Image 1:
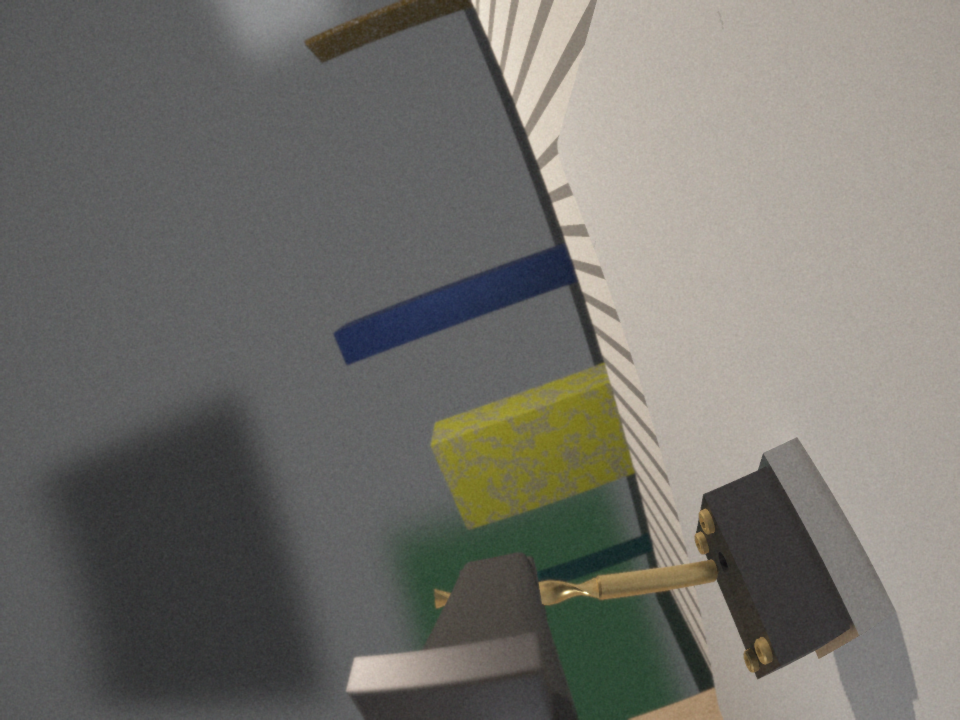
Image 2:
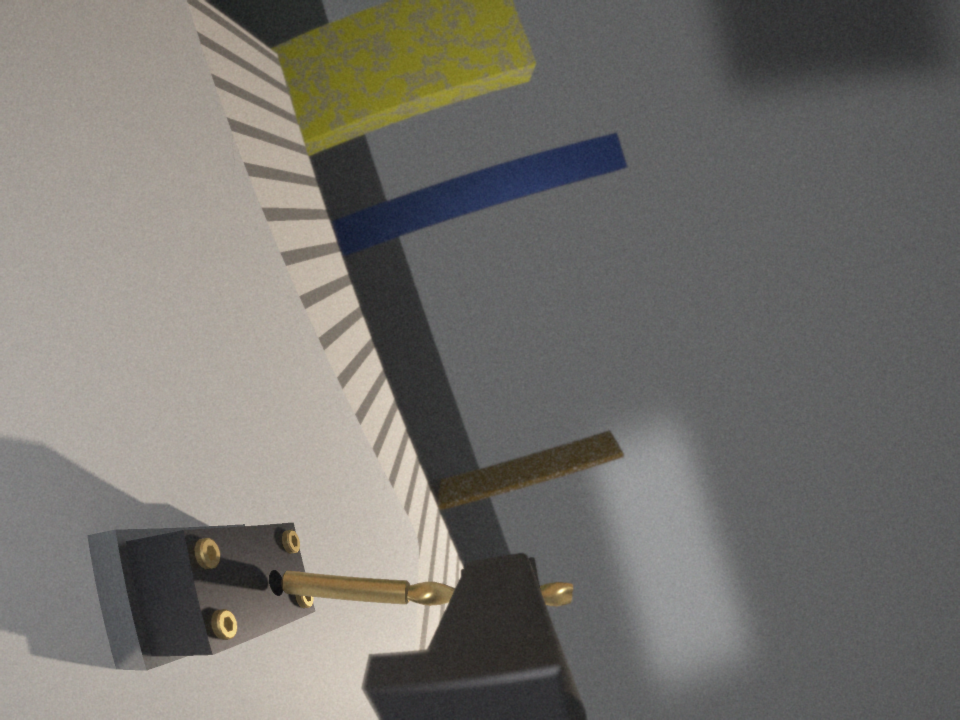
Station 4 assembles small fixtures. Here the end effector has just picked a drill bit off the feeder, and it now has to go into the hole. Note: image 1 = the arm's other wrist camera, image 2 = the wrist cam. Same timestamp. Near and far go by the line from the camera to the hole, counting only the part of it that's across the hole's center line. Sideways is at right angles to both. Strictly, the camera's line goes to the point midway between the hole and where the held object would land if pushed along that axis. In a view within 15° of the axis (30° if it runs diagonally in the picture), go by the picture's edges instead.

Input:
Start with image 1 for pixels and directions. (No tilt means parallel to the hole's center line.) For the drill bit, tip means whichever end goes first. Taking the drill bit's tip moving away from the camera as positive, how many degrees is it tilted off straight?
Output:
13°
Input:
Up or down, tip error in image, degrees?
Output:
Down 12°
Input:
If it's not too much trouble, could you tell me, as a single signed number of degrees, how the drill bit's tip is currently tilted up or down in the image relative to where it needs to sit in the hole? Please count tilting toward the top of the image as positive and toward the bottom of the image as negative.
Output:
-12°
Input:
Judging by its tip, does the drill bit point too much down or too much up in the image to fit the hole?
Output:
down
